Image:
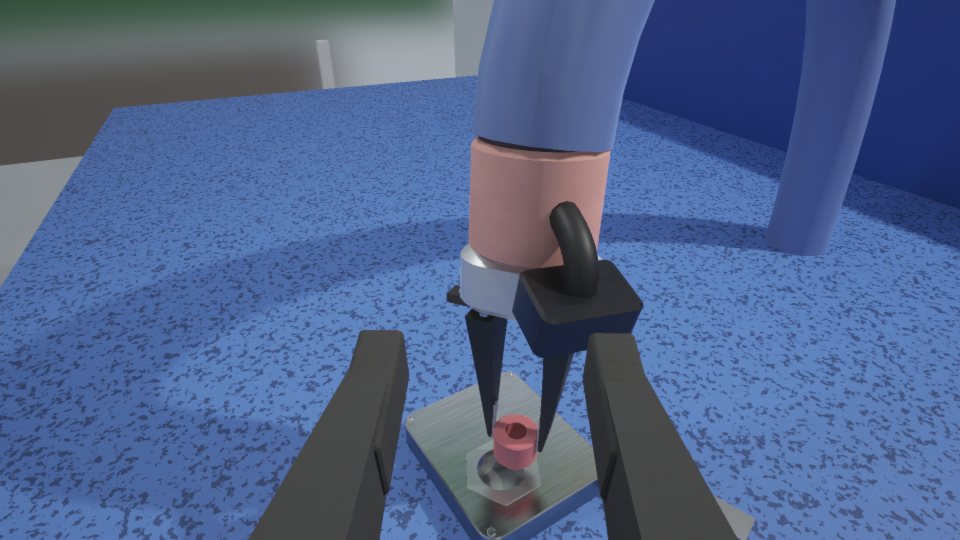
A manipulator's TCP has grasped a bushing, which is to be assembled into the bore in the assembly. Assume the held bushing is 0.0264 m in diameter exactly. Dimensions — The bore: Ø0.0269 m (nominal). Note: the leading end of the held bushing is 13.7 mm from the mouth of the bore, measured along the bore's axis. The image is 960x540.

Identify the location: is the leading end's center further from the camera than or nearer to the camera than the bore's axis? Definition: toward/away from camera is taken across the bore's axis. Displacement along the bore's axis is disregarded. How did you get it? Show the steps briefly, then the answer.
Leading end at [515, 450], bore at [502, 468]
Gap along the axis ≈ 13.7 mm
Pushed straight in, it lands at [514, 466]
Its miss has a component of 2.9 px further from the camera
Scale that way ≈ 1.35 px/mm
Offset = 2.9 / 1.35 = 2.1 mm
Answer: further
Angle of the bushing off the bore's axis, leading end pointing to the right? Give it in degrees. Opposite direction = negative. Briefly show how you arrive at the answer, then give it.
Leading end at [515, 450]
10 mm back along its center line: [515, 439]
If it were straight, that would be at [515, 438]
The difference has a component of 0.2 px to the right
At about 1.7 px/mm, that's 0.2 / 1.7 = 0.1 mm
Its back end leans asin(0.1 / 10) = 1° that way, so its leading end points to the left
Answer: -1
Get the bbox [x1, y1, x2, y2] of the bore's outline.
[480, 450, 524, 487]
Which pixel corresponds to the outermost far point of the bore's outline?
[503, 450]
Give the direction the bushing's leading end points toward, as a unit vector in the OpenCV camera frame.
[0.00, 0.84, 0.54]
